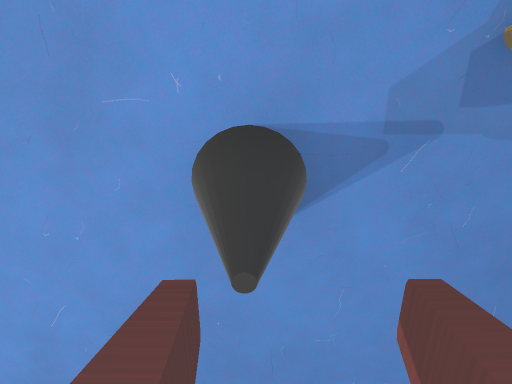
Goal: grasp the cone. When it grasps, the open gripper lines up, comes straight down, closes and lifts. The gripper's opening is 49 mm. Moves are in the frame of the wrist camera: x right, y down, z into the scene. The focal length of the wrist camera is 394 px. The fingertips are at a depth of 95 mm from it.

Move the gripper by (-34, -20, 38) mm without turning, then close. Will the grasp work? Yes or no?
No
